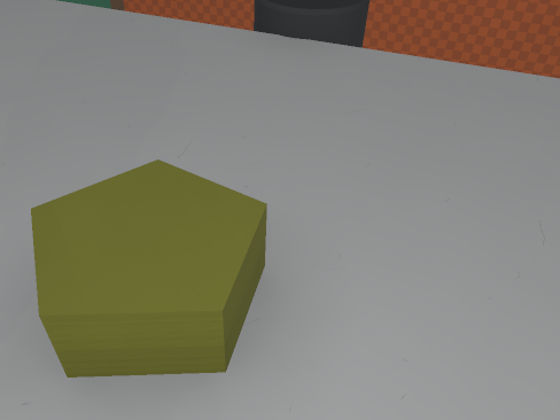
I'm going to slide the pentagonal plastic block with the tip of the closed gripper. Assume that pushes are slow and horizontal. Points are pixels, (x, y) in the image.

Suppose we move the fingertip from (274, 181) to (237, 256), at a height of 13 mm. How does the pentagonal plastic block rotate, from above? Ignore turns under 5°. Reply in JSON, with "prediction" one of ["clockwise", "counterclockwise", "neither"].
{"prediction": "clockwise"}
